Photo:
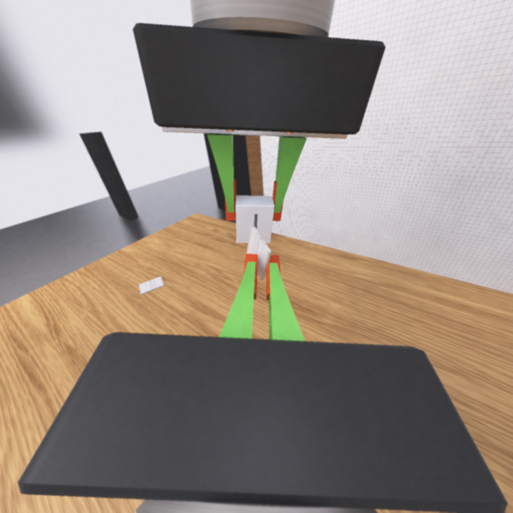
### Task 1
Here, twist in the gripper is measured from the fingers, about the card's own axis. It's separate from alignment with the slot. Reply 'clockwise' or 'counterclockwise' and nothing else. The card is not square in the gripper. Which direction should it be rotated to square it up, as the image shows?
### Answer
counterclockwise
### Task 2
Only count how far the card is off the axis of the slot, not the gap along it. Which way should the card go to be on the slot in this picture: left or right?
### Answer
right
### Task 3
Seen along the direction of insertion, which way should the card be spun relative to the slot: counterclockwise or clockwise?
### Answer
It should be spun counterclockwise.
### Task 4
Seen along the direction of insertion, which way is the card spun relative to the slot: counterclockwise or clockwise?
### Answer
It's spun clockwise.
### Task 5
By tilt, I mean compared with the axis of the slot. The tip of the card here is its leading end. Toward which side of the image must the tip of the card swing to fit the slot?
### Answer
Right
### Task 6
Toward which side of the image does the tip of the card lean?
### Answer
Left
